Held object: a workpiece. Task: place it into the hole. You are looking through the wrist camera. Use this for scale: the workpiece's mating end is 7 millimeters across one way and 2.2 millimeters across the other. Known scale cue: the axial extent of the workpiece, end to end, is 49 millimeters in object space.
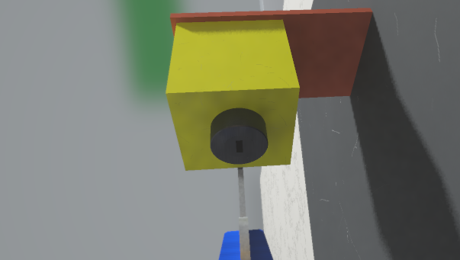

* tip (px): (240, 168)
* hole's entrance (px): (239, 146)
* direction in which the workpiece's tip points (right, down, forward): [-0.09, -0.76, 0.64]
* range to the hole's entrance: 14.5 cm
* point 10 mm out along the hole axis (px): (240, 164)
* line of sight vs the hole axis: 48 deg
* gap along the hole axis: 7 mm
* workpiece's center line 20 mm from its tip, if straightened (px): (242, 208)
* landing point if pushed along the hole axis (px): (239, 156)
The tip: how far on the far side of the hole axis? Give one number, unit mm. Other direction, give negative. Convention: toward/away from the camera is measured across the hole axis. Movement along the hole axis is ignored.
7
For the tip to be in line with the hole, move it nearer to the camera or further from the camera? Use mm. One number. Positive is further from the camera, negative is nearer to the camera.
-7
